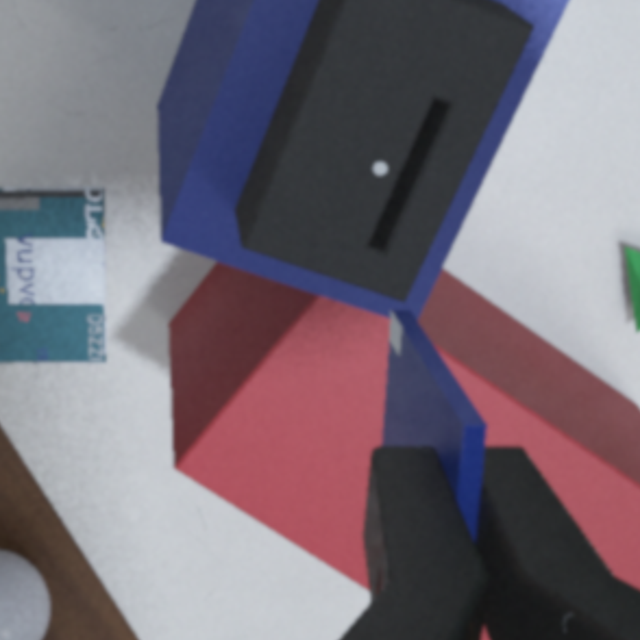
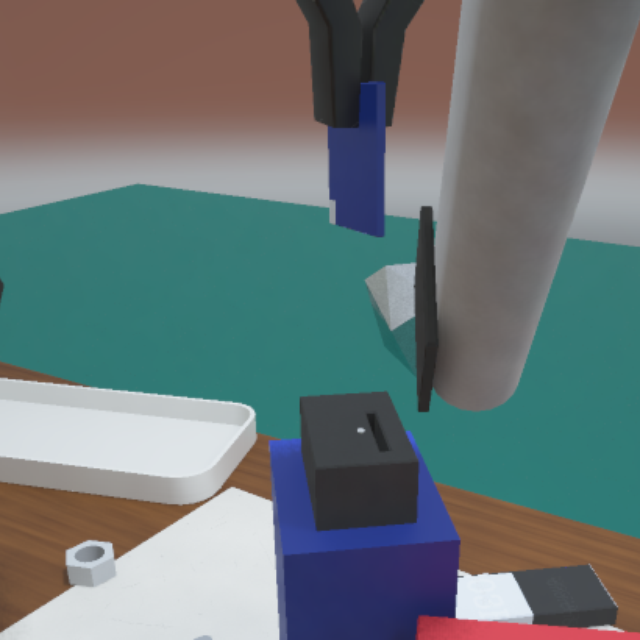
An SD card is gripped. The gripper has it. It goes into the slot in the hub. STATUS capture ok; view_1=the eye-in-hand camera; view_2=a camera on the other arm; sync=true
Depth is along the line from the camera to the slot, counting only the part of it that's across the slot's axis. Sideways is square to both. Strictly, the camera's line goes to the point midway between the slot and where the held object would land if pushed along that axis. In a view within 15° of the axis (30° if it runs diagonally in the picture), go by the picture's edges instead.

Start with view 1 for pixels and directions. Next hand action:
Tilt the SD card's rear end 3 degrees left and 3 degrees to the far side, pivoting on its leading end. Turn it 19 degrees clockwise, as seen from its rear end. Move the SD card 14.6 mm right and 2.9 mm to the near side. Then slide it straight in.
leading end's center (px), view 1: (392, 410)
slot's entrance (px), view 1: (408, 177)
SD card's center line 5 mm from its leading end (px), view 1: (402, 428)
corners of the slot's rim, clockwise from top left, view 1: (434, 98), (451, 104), (384, 253), (368, 247)
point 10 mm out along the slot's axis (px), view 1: (421, 198)
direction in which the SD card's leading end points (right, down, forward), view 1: [0.00, -0.32, 0.95]
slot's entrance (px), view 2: (377, 430)
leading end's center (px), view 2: (355, 229)
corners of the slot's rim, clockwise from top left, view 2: (365, 412), (374, 411), (390, 450), (380, 450)
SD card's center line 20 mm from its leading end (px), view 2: (355, 139)
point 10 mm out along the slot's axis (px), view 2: (377, 397)
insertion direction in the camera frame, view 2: [0.00, 0.90, 0.44]
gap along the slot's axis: 59.2 mm
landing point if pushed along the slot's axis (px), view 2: (356, 453)
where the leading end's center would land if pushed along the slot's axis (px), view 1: (328, 236)
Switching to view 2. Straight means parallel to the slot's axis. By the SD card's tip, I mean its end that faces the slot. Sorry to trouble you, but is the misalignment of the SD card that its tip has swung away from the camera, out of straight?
No
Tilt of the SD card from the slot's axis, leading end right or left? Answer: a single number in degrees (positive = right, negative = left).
0
